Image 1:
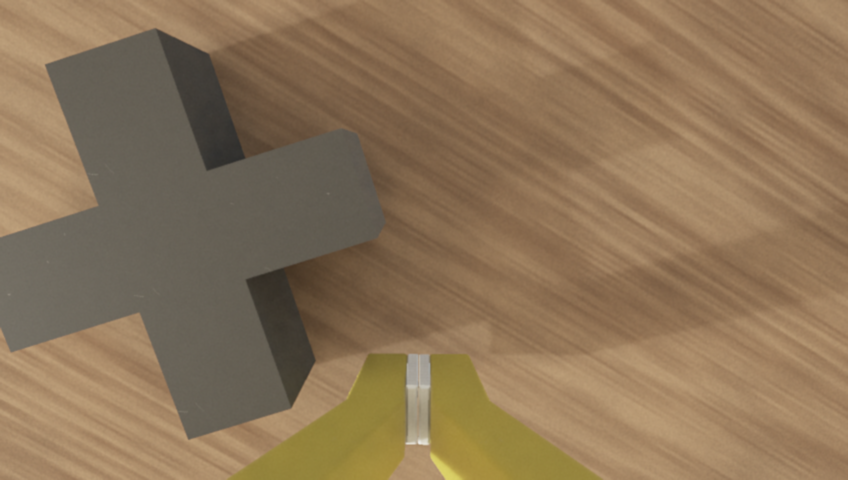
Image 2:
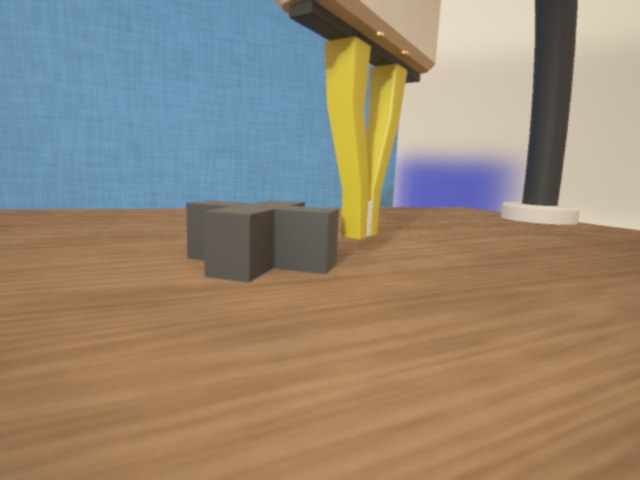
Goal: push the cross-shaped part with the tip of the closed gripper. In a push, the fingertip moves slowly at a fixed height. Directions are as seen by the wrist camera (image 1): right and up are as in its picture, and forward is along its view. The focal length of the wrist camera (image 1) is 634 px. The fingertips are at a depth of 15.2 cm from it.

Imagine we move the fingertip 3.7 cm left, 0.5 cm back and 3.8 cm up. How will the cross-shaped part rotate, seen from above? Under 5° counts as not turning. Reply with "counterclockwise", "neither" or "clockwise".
counterclockwise

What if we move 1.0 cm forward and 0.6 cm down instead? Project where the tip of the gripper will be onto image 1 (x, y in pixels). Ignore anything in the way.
[418, 393]

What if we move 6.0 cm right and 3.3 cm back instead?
[738, 418]

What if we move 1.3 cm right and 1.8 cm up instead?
[471, 303]
